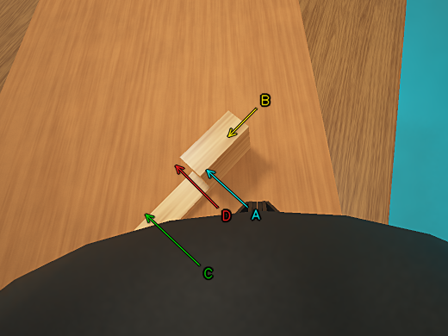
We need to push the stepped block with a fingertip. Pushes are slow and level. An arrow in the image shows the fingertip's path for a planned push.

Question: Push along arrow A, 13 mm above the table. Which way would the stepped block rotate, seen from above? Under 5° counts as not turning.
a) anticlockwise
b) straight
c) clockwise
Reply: c
